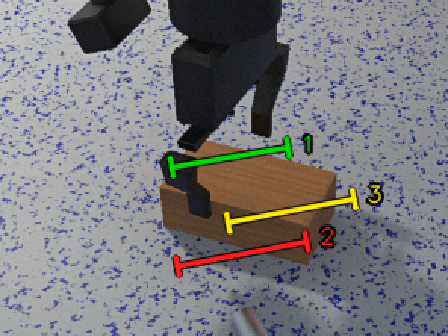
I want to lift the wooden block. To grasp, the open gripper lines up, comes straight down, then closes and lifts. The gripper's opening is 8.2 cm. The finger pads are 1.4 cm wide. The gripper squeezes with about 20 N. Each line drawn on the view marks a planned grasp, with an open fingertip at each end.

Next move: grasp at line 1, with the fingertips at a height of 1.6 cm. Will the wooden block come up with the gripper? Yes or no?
No
